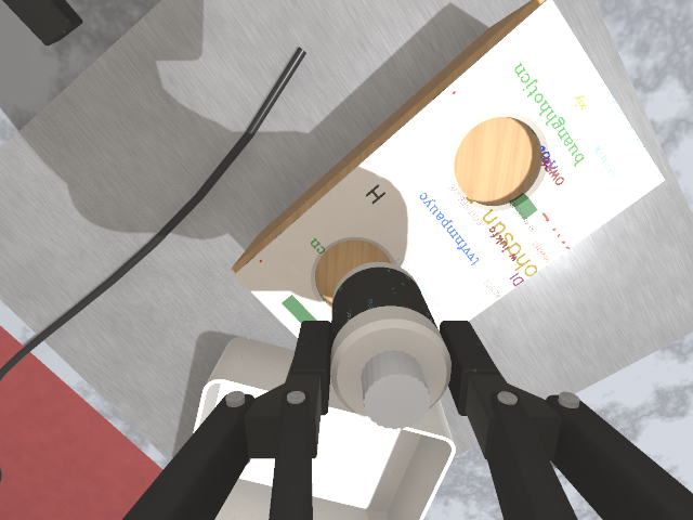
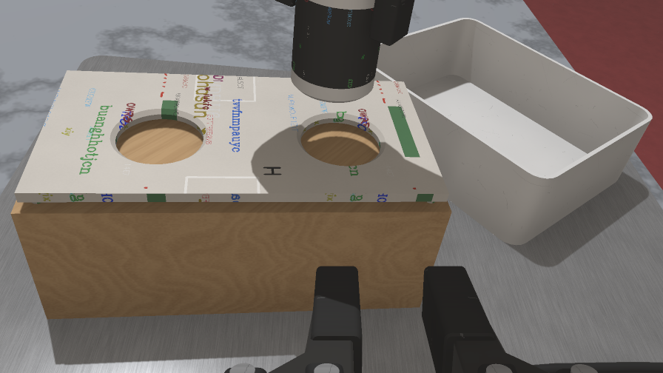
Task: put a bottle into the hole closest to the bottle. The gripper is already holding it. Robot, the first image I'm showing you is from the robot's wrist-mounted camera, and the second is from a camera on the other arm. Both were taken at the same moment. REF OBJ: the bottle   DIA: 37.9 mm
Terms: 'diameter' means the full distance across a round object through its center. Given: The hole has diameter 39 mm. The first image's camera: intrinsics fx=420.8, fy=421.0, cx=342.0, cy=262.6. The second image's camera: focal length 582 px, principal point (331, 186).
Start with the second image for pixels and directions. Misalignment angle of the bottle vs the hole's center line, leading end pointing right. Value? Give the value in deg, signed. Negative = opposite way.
1
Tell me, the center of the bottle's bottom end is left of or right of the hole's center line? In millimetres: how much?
left, 8 mm
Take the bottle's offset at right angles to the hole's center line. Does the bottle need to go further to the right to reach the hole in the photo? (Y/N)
Y
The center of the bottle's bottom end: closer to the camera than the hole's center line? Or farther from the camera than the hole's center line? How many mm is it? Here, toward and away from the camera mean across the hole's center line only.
farther, 4 mm
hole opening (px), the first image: (354, 279)
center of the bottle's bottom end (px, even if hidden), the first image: (376, 301)
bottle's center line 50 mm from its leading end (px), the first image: (390, 369)
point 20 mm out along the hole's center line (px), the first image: (355, 295)
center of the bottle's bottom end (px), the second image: (331, 83)
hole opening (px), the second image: (341, 137)
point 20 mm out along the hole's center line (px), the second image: (346, 102)
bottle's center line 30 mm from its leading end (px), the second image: (339, 21)
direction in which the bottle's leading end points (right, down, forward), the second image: [-0.10, 0.77, 0.62]
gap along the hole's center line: 26 mm
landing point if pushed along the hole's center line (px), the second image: (326, 130)
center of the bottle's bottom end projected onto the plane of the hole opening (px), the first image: (373, 279)
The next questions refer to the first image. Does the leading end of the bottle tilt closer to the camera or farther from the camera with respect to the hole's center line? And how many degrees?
closer, 1°
